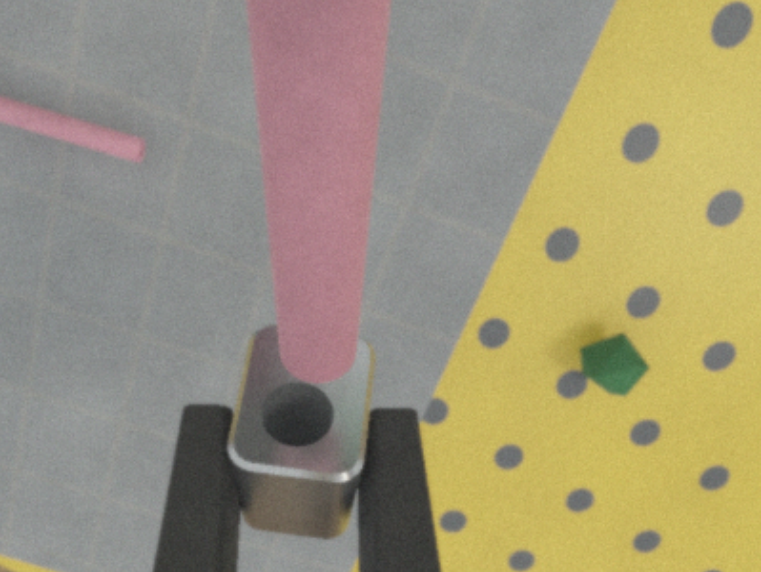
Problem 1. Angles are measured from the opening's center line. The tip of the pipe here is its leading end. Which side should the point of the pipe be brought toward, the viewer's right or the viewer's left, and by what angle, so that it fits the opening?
The viewer's left, 2°
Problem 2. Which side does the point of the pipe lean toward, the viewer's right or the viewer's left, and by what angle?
The viewer's right, 2°
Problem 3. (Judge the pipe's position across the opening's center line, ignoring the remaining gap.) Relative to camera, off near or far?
Far
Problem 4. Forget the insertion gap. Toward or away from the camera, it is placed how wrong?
Too far away from the camera
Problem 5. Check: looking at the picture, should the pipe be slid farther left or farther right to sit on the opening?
Farther left
